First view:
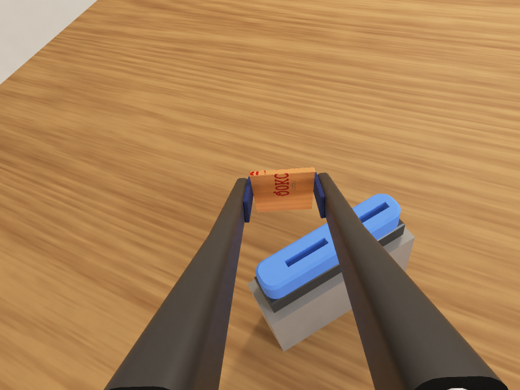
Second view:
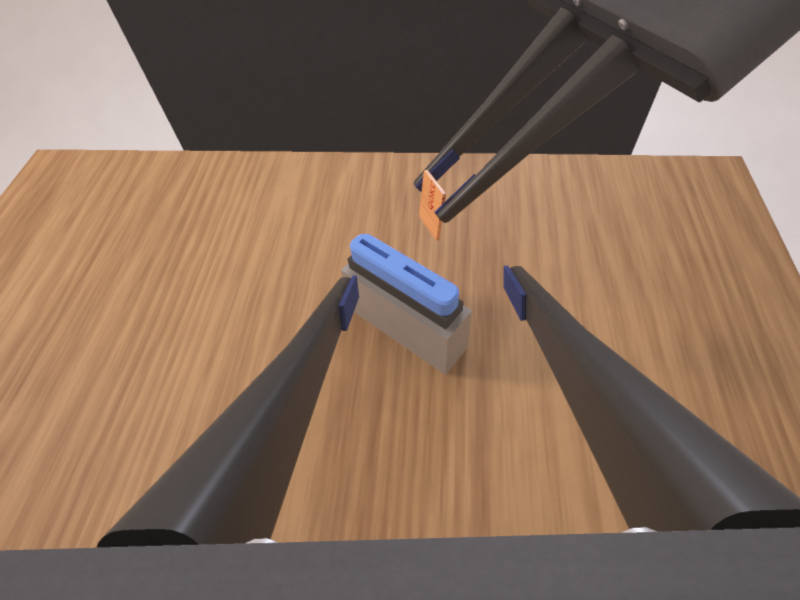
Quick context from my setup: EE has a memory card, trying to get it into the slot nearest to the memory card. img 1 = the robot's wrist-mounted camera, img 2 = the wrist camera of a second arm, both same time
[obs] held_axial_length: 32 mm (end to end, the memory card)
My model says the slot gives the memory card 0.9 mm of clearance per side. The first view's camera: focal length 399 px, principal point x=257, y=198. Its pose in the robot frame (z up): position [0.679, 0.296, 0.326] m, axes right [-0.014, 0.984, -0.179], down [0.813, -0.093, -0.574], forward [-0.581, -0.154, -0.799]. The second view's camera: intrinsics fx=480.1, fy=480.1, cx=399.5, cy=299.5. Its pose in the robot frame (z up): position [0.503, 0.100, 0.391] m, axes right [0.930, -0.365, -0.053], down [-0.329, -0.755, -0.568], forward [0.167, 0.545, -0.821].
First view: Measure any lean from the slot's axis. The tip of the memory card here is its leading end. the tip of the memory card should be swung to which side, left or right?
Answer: right
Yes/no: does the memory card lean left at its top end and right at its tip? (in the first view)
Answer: no
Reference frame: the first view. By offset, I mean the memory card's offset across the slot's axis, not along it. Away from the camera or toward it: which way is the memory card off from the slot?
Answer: toward
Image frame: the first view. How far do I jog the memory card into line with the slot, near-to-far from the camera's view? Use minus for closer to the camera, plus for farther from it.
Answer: +3.9 mm
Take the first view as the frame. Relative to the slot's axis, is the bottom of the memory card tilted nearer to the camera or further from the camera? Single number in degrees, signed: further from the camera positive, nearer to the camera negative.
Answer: 9
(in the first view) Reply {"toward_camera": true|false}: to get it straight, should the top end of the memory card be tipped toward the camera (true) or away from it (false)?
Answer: {"toward_camera": false}
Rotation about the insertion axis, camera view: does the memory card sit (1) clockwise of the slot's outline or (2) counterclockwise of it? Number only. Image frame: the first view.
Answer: 1
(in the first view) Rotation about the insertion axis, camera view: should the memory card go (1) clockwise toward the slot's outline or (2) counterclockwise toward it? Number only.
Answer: 2
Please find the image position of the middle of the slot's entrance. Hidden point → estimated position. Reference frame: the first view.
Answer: x=306, y=252
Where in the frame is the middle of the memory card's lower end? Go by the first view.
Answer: x=284, y=208
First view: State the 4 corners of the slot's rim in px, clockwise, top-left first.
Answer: x=284, y=261, x=324, y=237, x=328, y=242, x=288, y=266
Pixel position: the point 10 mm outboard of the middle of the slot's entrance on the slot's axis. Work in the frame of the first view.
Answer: x=304, y=243
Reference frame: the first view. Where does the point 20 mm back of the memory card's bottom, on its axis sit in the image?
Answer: x=282, y=187
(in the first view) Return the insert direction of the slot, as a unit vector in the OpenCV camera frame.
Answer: [0.18, 0.57, 0.80]
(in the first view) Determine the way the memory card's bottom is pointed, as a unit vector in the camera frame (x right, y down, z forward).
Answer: [0.09, 0.45, 0.89]
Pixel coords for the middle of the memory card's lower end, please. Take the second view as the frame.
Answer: x=428, y=228
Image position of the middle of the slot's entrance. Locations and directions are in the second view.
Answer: x=419, y=275
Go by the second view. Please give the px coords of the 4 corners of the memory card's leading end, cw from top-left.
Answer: x=419, y=216, x=422, y=216, x=439, y=240, x=436, y=241
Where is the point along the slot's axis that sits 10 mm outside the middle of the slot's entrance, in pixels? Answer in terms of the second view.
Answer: x=419, y=266
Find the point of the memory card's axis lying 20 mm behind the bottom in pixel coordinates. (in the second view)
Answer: x=432, y=200
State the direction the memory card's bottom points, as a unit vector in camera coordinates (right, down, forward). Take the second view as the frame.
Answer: [-0.06, 0.68, 0.73]
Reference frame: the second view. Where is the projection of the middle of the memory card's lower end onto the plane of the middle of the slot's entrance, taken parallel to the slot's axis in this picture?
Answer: x=429, y=279
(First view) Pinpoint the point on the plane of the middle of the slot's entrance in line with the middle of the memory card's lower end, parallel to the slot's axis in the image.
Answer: x=296, y=260
